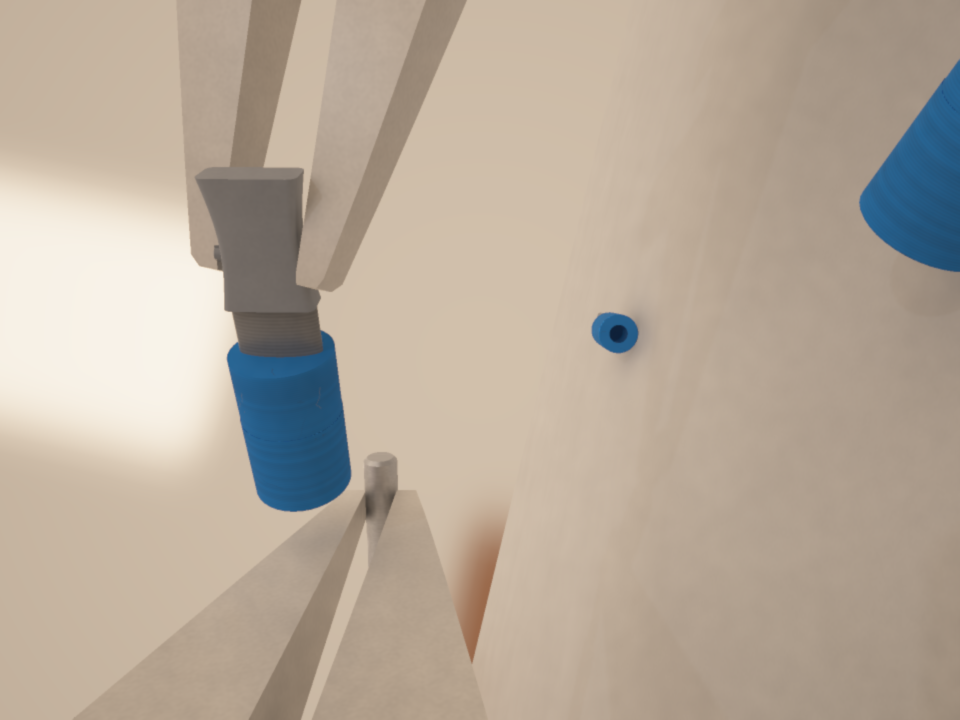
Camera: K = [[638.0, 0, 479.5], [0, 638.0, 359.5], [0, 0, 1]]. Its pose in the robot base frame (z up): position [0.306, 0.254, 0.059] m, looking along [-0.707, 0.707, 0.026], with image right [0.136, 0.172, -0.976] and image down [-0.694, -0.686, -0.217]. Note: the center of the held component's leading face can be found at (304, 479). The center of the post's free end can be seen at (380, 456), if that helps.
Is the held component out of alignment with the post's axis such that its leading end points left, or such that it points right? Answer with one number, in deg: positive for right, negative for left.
3

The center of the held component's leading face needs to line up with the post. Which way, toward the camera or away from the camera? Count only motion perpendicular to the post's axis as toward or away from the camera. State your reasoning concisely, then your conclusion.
Leading end at (304, 479), post at (380, 456)
Gap along the axis ≈ 6.9 mm
Pushed straight on, it lands at (306, 510)
Its miss has a component of 46.9 px toward the camera
Scale that way ≈ 1.8 px/mm
Offset = 46.9 / 1.8 = 26.1 mm
Final answer: Away

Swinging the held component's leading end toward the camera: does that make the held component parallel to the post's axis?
Yes

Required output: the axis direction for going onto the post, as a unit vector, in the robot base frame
[-0.84, -0.50, -0.21]

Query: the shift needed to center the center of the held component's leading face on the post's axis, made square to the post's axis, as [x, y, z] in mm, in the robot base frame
[-13.8, 26.5, -8.2]

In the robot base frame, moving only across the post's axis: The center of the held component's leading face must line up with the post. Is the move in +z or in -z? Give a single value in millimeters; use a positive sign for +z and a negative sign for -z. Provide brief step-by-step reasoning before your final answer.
Move right ≈ 16.8 mm, along [0.02, 0.35, -0.94]
Move away from the camera ≈ 26.1 mm, along [-0.54, 0.79, 0.29]
z: 16.8 × -0.94 + 26.1 × 0.29 = -8.2 mm
Final answer: -8.2

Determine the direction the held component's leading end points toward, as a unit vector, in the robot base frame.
[-0.96, -0.22, -0.16]

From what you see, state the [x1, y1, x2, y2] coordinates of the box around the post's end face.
[367, 451, 393, 461]

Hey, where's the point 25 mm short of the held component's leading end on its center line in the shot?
(286, 375)
